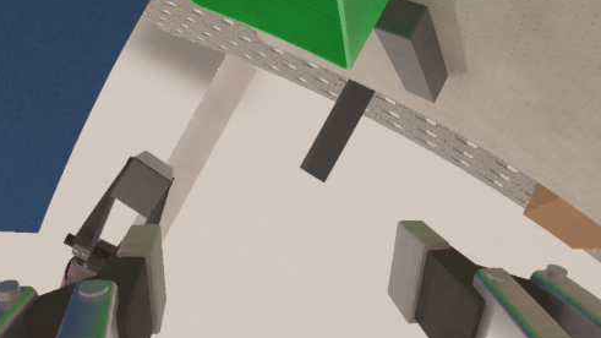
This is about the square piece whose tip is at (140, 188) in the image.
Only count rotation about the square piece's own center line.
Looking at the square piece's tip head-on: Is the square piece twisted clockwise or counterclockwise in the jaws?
clockwise
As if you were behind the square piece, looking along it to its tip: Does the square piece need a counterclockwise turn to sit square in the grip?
no
